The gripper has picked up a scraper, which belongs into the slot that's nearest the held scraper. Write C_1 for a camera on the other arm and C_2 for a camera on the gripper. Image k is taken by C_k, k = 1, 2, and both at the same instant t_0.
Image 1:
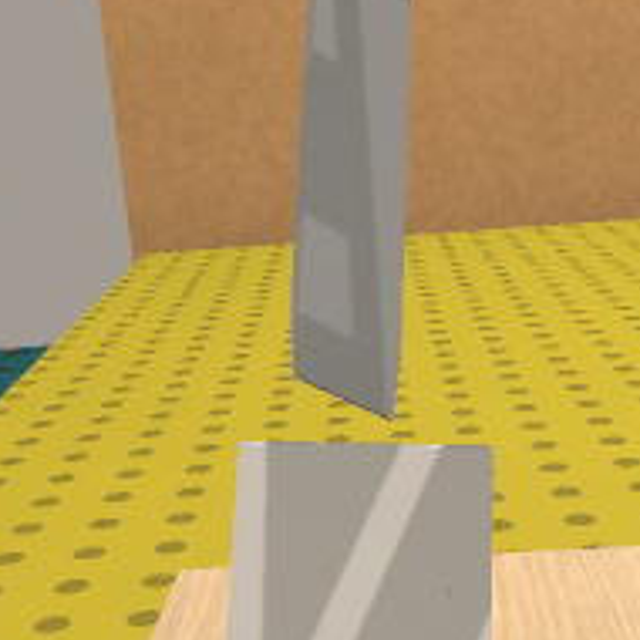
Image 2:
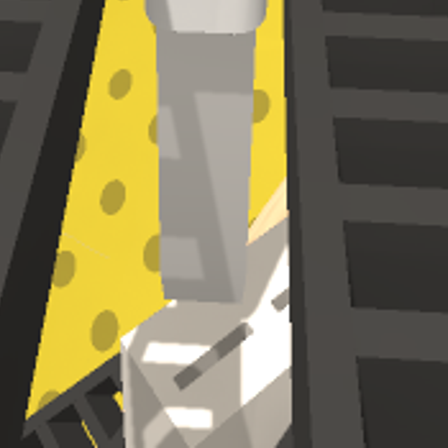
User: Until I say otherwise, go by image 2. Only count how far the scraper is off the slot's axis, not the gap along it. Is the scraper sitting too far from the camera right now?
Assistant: Yes

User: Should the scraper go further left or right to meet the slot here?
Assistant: right

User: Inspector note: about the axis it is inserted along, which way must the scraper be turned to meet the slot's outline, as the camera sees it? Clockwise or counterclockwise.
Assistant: counterclockwise
